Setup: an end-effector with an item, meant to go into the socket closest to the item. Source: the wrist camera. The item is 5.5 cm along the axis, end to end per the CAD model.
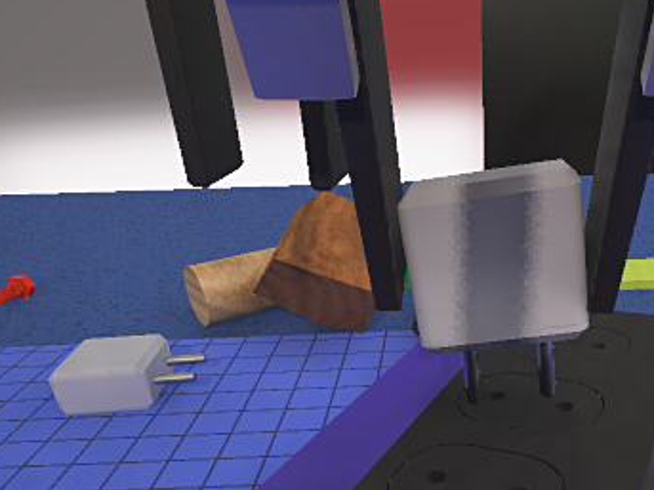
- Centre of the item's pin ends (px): [512, 398]
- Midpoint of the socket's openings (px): [529, 400]
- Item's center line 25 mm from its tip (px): [501, 306]
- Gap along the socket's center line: 3 mm
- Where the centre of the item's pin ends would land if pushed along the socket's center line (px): [512, 408]
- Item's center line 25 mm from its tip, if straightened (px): [512, 306]

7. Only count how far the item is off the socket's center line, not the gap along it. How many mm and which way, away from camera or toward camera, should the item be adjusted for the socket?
4 mm away from the camera.

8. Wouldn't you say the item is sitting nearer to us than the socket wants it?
Yes

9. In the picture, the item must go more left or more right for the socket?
More right

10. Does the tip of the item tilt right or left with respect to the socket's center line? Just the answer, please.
Right

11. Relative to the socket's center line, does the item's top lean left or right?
Left

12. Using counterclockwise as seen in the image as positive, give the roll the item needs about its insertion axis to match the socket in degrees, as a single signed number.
-19

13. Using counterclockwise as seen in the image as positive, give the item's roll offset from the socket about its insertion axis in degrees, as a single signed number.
19
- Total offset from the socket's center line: 6 mm
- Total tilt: 6 degrees
